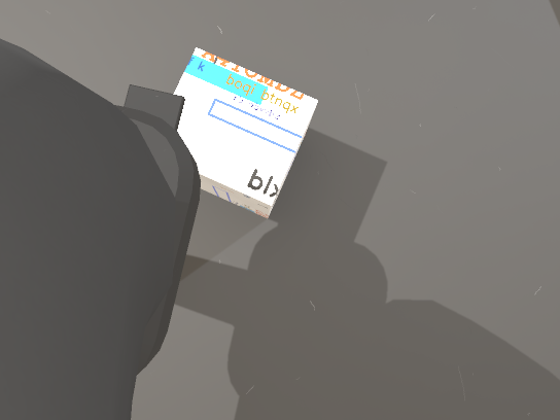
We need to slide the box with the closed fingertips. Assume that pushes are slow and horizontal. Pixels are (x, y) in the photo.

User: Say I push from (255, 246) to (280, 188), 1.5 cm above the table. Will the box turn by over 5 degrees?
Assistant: Yes.
